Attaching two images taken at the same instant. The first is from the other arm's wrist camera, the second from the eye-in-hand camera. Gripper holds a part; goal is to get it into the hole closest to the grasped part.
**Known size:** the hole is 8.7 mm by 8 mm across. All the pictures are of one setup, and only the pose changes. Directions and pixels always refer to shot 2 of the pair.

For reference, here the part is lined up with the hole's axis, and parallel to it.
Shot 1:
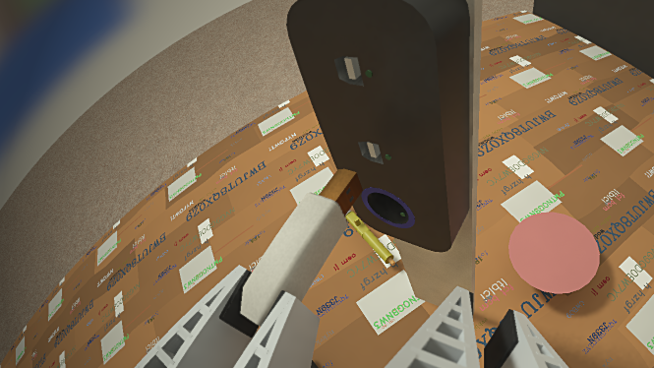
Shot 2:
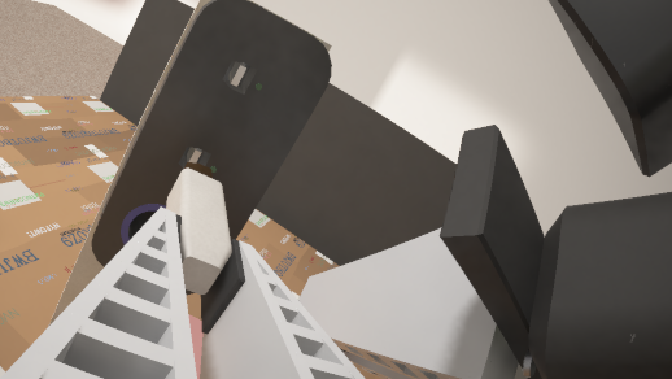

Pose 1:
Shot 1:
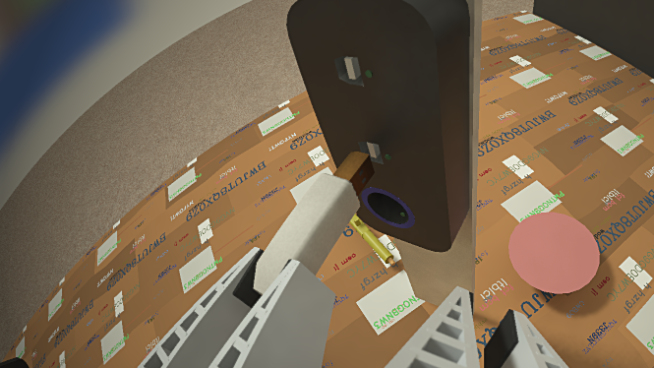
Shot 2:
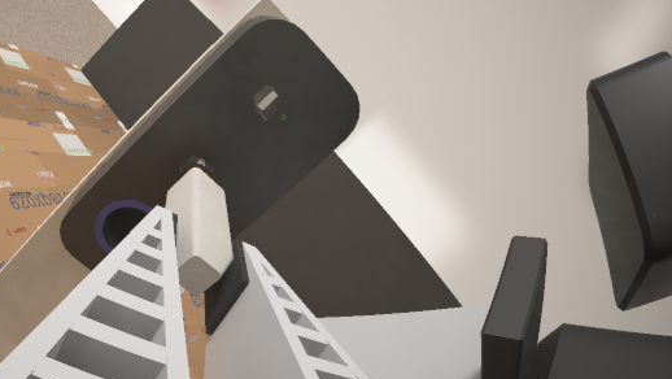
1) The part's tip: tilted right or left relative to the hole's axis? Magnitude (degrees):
right, 0.4°

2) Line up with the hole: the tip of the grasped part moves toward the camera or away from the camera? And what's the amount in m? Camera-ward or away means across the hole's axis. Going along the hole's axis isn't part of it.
away, 0.0002 m
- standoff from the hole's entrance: 0.0043 m

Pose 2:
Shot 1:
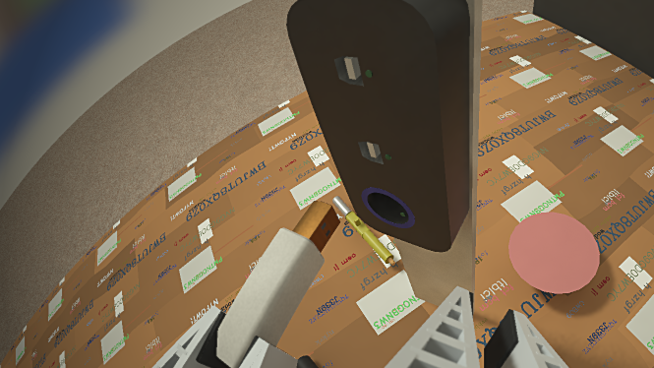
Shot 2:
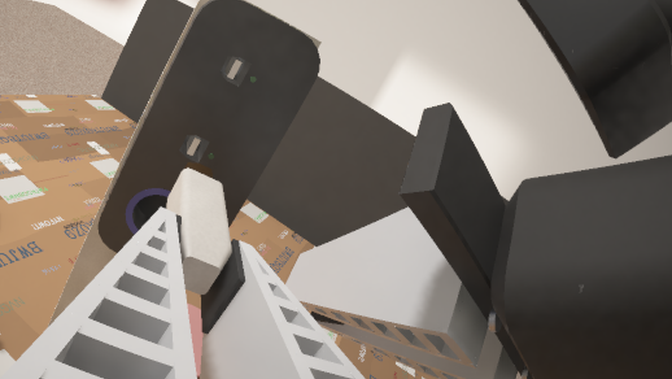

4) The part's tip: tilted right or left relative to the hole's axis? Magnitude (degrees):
right, 0.1°

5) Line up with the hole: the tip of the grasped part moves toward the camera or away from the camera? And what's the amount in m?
away, 0.0002 m
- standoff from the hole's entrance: 0.0242 m

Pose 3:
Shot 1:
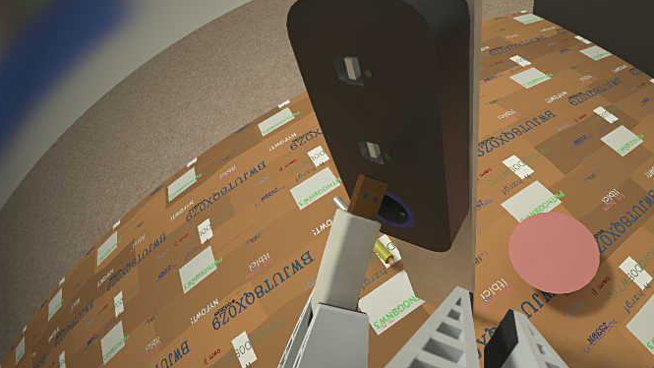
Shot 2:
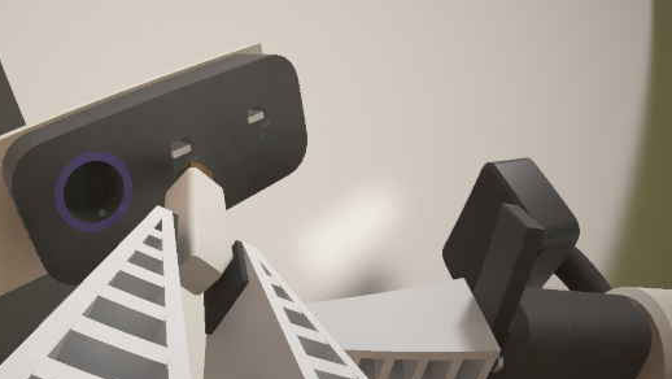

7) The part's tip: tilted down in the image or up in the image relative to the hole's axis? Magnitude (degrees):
up, 20.1°
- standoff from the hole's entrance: 0.0076 m
